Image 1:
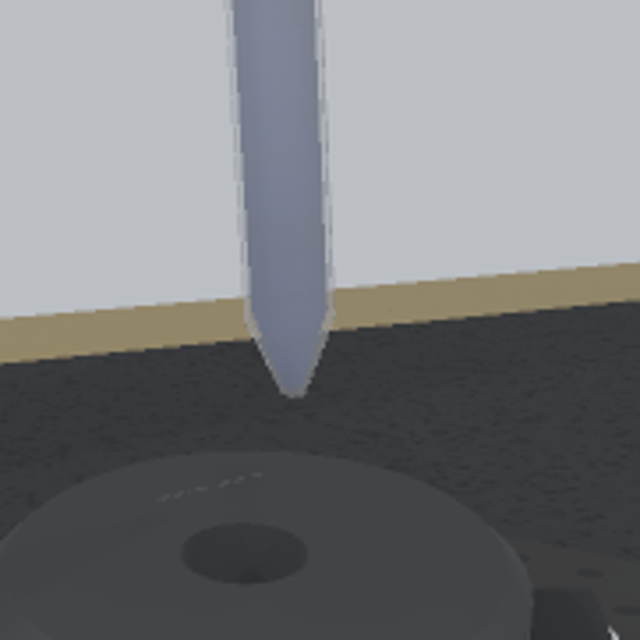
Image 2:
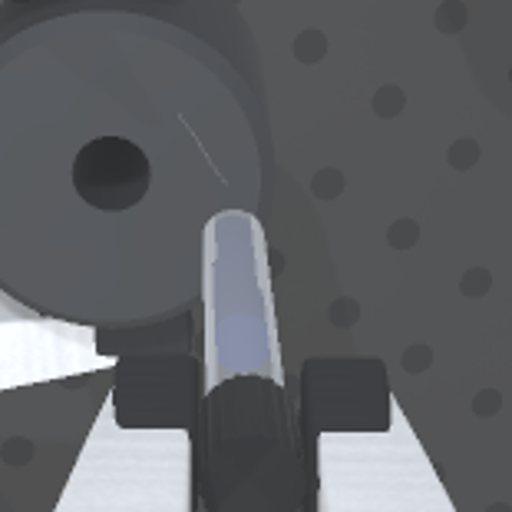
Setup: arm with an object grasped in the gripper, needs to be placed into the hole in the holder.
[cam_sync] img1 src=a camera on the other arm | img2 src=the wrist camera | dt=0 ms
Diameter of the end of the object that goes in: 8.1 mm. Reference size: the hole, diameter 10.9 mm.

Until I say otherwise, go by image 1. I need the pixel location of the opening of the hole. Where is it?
(244, 552)
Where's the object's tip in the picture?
(293, 393)
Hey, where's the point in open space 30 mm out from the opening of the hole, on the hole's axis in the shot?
(248, 208)
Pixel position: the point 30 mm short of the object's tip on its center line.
(276, 61)
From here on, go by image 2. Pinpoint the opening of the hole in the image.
(111, 174)
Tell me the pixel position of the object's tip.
(232, 221)
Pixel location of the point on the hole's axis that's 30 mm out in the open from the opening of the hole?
(99, 260)
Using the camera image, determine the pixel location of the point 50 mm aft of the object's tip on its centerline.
(243, 366)
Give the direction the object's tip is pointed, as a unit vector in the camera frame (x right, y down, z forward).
[-0.01, -0.34, 0.94]
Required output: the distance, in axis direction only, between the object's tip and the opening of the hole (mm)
7.6 mm
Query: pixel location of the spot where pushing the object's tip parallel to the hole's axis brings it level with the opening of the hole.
(231, 201)
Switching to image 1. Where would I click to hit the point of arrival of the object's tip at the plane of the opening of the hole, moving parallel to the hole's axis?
(292, 469)
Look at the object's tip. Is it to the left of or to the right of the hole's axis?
Right
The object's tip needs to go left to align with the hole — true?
Yes
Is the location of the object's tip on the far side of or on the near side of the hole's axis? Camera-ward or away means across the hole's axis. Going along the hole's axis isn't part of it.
Far side
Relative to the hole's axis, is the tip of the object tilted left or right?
Right
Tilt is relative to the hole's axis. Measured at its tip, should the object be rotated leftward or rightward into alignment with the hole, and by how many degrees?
Leftward, 4°
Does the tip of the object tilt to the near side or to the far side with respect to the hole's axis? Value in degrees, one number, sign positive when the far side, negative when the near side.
-1
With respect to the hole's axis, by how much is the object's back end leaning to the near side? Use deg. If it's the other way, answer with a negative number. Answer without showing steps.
-1
